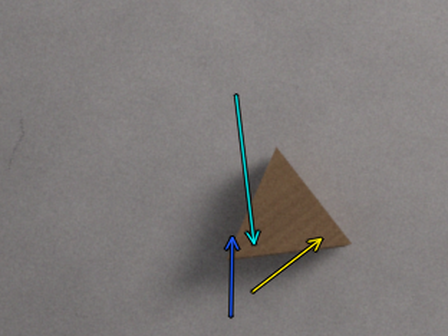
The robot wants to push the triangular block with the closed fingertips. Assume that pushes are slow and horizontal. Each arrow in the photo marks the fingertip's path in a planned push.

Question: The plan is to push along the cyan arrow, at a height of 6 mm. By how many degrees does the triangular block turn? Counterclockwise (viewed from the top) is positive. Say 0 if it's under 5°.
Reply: 16
